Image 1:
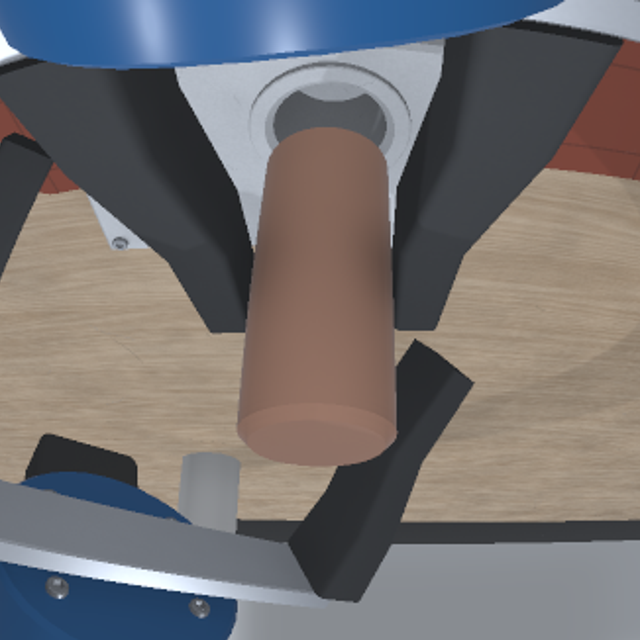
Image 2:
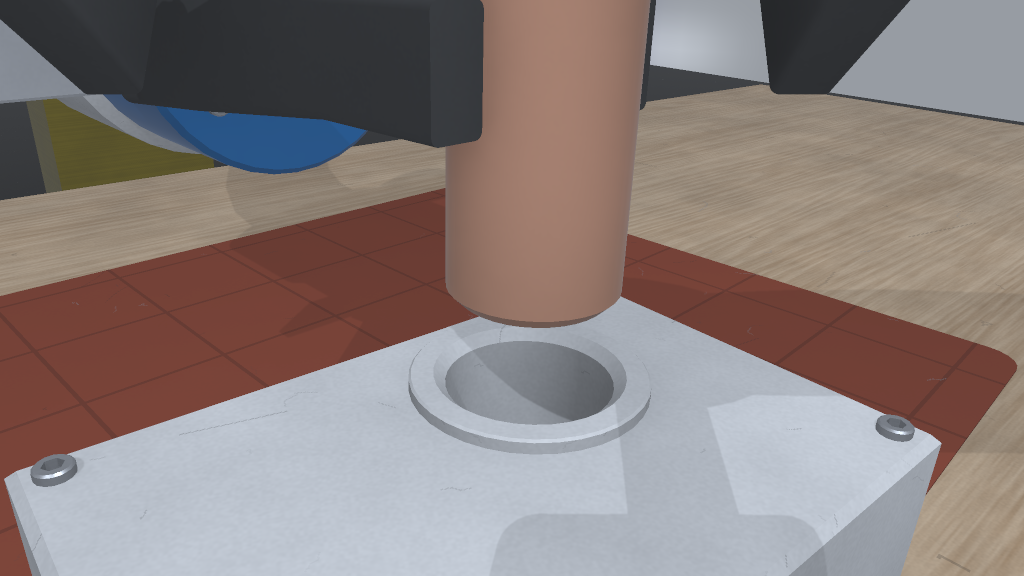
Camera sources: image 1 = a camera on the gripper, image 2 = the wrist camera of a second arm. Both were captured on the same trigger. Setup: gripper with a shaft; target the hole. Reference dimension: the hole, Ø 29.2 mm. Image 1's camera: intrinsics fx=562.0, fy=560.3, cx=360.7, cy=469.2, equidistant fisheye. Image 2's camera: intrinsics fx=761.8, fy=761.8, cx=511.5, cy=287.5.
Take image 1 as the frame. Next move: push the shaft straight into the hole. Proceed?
Yes. It's lined up and straight, so guide it straight in.
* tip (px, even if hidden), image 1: (327, 167)
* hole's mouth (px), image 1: (329, 132)
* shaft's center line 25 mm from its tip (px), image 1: (323, 243)
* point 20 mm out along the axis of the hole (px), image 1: (326, 183)
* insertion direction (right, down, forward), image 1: [0.00, -0.96, 0.29]
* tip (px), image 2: (532, 294)
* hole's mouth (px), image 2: (529, 370)
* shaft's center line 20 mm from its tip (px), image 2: (538, 176)
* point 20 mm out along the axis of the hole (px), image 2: (535, 262)
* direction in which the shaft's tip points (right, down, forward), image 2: [-0.03, 0.92, 0.40]
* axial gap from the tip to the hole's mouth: 14.3 mm
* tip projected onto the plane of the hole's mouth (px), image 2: (529, 369)
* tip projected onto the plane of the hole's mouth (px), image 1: (329, 131)
